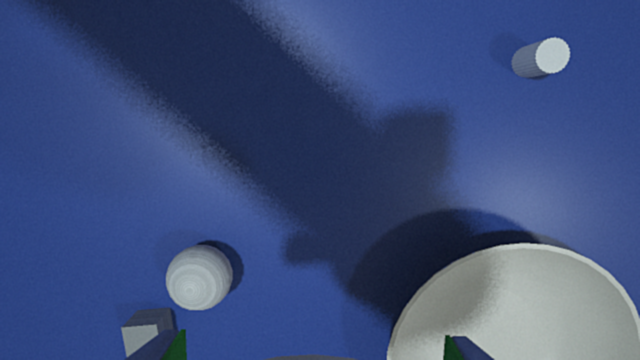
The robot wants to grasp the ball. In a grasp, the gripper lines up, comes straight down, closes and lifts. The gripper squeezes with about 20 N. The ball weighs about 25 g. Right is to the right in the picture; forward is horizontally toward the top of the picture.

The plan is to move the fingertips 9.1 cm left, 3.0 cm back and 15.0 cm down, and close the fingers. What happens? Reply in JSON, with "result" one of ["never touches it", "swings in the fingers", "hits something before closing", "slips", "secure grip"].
{"result": "secure grip"}

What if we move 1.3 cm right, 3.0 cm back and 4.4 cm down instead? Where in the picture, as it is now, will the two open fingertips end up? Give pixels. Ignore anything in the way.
(252, 351) and (438, 355)

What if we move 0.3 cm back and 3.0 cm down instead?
(212, 309) and (420, 314)

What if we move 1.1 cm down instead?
(196, 328) and (433, 333)

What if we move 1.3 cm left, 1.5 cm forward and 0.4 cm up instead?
(138, 309) and (407, 315)
